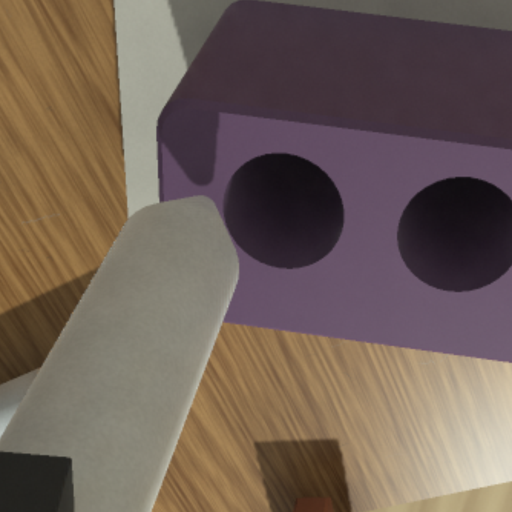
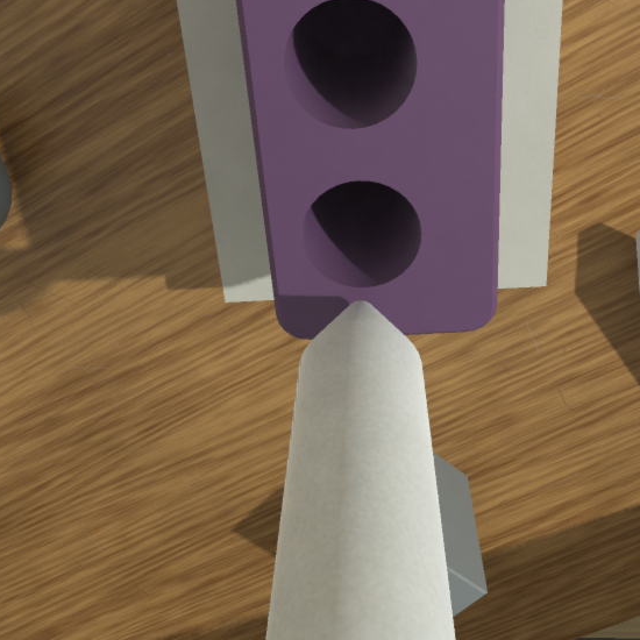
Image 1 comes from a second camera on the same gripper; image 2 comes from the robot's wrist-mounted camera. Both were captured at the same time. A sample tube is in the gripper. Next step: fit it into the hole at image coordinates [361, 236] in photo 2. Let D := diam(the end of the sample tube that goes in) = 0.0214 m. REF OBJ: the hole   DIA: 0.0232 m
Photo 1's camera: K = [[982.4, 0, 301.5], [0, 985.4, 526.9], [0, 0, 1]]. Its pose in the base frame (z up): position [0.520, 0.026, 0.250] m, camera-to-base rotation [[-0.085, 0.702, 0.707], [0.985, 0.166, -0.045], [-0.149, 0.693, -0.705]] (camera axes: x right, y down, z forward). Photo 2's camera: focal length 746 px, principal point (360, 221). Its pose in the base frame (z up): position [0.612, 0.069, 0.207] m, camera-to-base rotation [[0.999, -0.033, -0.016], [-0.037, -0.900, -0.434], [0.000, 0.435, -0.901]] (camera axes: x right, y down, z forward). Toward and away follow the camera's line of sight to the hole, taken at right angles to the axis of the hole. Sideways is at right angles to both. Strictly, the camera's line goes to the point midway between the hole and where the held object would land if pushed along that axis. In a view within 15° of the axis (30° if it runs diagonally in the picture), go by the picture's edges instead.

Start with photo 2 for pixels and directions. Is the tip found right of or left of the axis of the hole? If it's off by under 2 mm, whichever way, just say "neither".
neither
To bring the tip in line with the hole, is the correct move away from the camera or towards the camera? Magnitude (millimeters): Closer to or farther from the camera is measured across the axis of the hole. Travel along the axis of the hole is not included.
14.5 mm towards
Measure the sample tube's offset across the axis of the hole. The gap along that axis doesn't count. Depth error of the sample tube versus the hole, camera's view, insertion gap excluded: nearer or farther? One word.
farther
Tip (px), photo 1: (202, 209)
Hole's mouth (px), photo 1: (283, 213)
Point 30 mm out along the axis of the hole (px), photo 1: (254, 297)
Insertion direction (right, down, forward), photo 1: [0.15, -0.69, 0.71]
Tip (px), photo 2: (360, 312)
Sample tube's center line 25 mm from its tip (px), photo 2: (360, 394)
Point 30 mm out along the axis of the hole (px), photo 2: (361, 322)
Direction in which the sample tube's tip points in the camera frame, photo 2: [0.00, -0.43, 0.90]
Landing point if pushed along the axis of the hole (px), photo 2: (360, 300)
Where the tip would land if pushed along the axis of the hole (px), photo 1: (207, 198)
